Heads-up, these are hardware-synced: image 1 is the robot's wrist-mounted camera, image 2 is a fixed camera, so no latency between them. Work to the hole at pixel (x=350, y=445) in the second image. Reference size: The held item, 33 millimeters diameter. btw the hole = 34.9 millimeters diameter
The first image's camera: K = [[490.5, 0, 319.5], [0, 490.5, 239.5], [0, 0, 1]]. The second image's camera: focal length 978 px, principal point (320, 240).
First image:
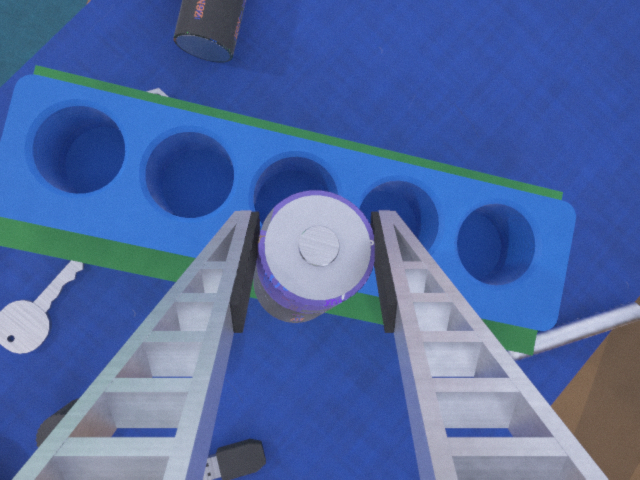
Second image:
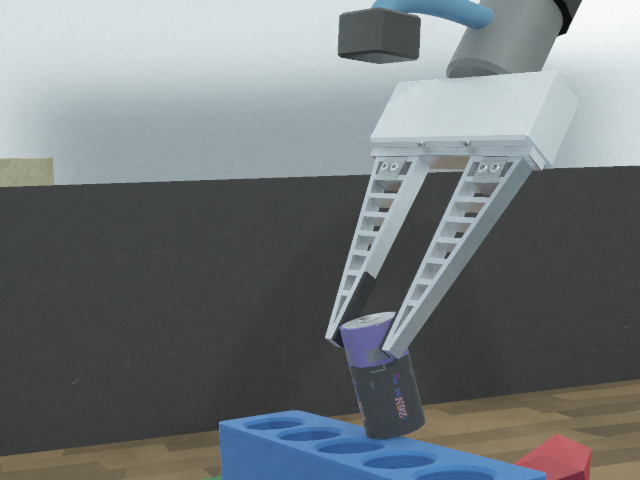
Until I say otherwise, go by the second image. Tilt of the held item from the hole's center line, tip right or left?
right
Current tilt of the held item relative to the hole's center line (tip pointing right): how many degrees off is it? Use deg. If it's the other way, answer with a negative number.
10.2
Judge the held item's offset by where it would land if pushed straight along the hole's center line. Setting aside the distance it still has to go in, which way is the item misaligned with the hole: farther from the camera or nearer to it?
Farther
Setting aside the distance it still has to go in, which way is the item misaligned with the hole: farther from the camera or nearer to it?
Farther
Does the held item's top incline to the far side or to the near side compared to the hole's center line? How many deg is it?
near side, 5.9°
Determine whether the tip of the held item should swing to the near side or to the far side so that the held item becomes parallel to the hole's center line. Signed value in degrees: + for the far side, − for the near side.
-5.9
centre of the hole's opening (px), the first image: (296, 198)
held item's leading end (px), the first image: (295, 280)
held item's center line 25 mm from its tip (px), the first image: (302, 269)
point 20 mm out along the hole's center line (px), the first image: (299, 191)
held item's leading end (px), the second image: (395, 428)
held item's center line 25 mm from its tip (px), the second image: (385, 384)
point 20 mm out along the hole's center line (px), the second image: (348, 406)
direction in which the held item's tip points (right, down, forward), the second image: [0.24, 0.97, 0.09]
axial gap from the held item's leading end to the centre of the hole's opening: 3.3 mm
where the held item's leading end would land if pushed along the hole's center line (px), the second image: (396, 434)
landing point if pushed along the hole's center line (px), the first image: (294, 280)
